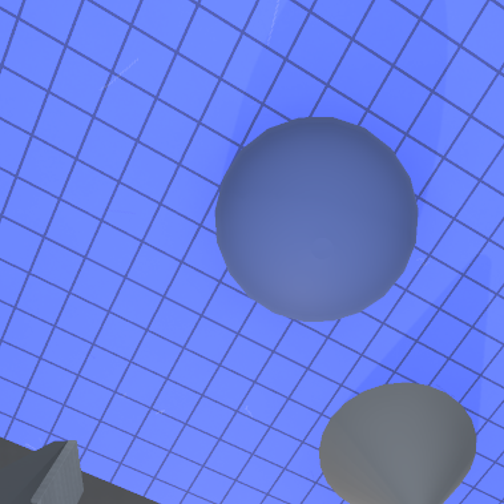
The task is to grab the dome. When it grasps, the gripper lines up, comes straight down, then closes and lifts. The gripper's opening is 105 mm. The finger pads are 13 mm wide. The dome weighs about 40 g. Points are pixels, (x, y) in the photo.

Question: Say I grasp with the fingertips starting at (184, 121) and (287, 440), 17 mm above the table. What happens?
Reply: A finger catches its edge, and pushes it aside.
